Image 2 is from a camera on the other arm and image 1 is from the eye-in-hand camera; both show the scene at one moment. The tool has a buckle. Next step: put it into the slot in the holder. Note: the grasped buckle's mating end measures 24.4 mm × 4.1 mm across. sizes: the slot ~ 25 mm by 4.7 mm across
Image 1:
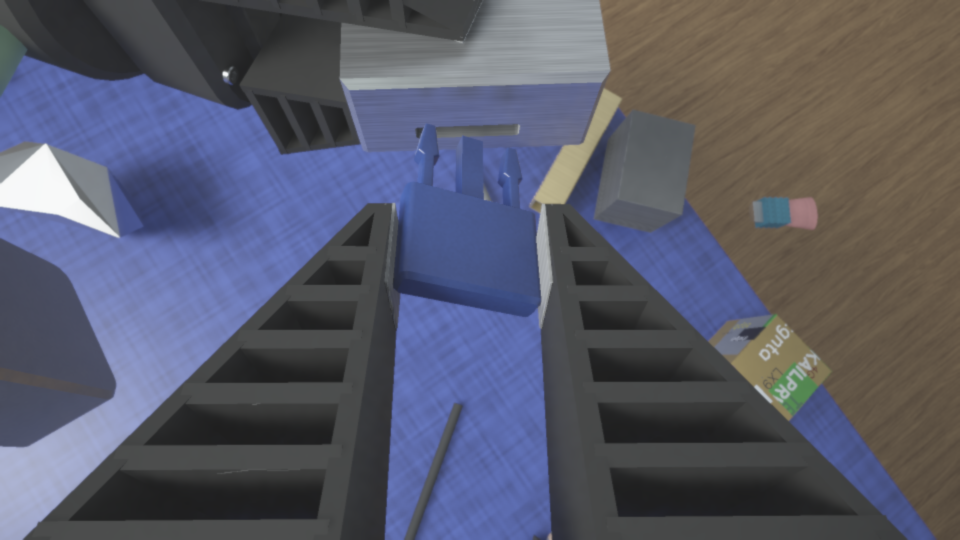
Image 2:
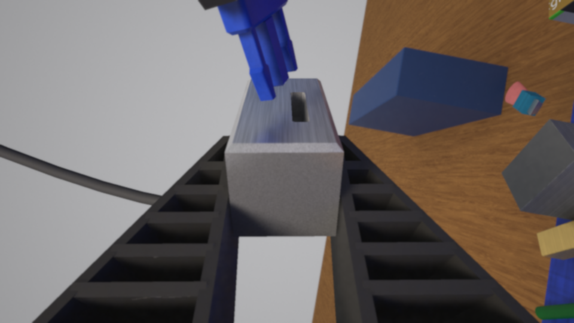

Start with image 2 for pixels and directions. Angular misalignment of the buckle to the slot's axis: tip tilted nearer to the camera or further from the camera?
Further
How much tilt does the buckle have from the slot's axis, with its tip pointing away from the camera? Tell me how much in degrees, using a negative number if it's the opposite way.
+3
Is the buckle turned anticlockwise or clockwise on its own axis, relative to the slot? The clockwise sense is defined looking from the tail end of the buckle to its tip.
Clockwise
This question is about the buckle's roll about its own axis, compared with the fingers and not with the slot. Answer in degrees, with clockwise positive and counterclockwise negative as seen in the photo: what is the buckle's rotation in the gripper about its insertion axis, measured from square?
+21°
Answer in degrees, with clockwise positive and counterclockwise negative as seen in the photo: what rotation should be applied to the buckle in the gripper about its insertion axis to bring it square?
-21°
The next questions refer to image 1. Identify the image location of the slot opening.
[467, 131]
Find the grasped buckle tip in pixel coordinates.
[469, 143]
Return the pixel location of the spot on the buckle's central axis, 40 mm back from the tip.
[469, 292]
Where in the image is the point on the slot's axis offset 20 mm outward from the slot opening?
[471, 206]
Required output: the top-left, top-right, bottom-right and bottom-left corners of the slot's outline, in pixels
[414, 127], [520, 123], [518, 135], [416, 138]
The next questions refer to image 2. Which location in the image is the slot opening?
[299, 105]
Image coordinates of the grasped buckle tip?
[280, 83]
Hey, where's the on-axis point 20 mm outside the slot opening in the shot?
[300, 35]
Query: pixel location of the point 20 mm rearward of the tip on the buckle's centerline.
[259, 11]
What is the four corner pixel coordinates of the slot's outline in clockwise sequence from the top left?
[290, 92], [304, 92], [309, 121], [292, 121]
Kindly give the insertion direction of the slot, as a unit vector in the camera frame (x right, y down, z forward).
[0.00, 0.86, 0.50]
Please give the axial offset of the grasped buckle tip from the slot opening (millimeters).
6.8 mm
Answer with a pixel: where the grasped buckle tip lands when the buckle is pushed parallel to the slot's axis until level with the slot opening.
[280, 105]
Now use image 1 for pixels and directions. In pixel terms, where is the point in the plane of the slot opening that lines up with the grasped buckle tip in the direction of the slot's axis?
[467, 117]
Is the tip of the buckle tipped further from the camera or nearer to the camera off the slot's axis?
Further
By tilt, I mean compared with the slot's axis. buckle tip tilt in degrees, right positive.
2
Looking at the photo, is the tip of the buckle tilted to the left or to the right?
To the right.
